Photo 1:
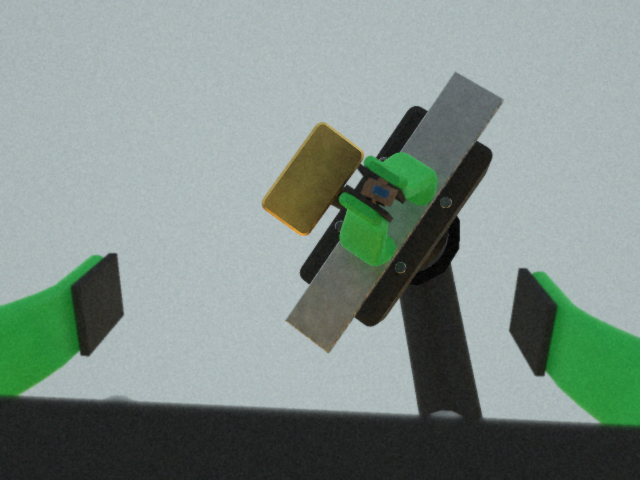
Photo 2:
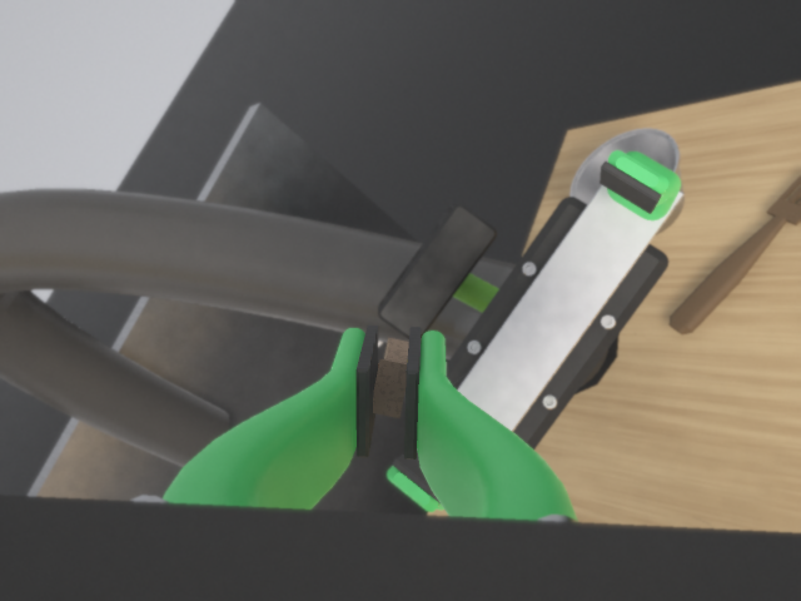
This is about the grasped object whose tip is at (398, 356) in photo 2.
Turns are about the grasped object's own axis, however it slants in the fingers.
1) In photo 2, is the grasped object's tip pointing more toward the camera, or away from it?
Away
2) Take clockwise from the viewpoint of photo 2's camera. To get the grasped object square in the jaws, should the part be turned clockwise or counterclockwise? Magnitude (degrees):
Counterclockwise, 10°
